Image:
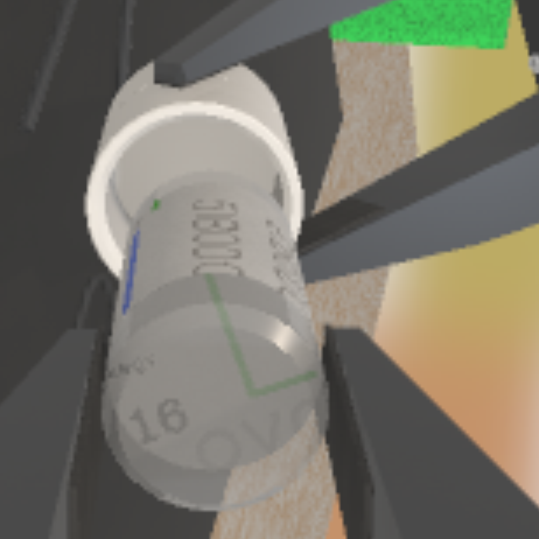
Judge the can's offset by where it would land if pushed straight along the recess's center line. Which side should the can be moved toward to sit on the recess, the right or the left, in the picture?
left

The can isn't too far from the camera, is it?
No, it isn't.

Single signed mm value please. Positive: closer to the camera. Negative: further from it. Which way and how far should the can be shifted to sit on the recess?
-1

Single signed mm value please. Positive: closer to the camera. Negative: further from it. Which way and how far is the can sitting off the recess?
1
